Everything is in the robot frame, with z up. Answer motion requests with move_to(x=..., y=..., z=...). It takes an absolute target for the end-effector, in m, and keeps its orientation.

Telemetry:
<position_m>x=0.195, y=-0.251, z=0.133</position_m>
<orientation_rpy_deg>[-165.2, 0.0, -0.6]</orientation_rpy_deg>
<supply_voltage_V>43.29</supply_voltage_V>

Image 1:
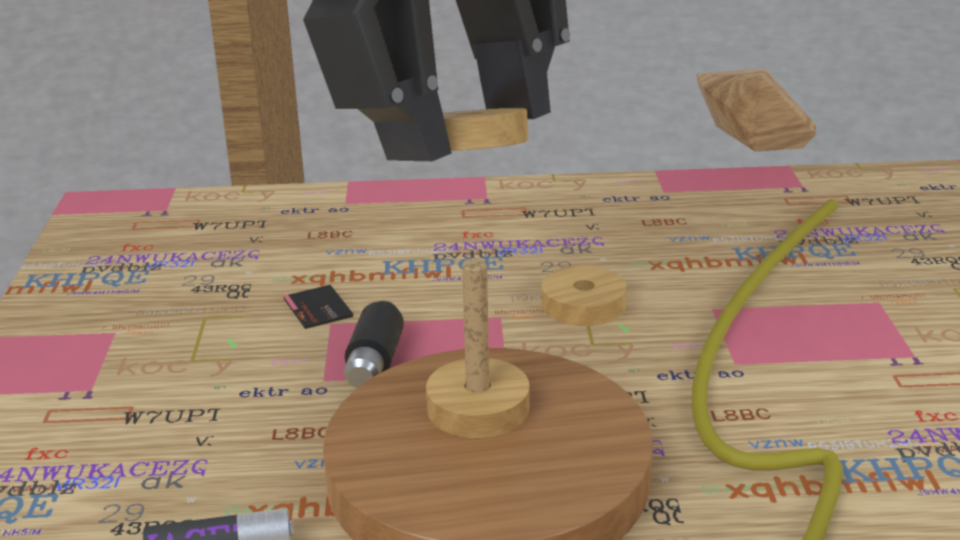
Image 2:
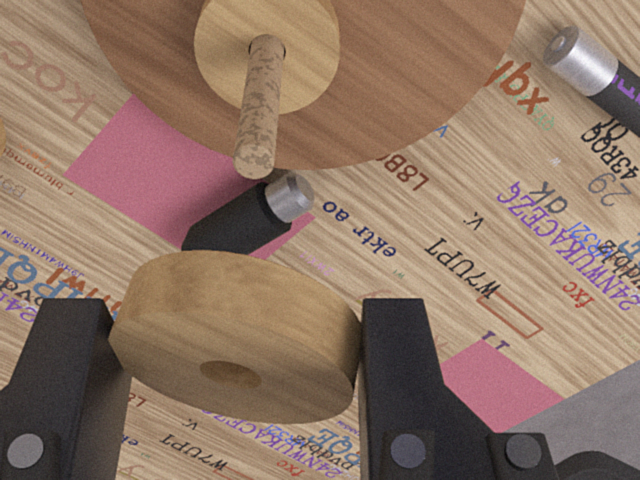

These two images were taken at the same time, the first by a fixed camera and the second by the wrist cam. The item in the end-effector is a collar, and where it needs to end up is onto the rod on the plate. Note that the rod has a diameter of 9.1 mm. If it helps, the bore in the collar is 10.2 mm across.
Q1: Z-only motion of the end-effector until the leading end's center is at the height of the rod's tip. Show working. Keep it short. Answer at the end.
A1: Now at x=0.195, y=-0.251, z=0.133
Move by x=0.000, y=0.000, z=-0.048
x: 0.195 + 0.000 = 0.195
y: -0.251 + 0.000 = -0.251
z: 0.133 - 0.048 = 0.085
Answer: move_to(x=0.195, y=-0.251, z=0.085)

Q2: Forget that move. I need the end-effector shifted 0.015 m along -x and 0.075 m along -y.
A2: move_to(x=0.180, y=-0.326, z=0.133)
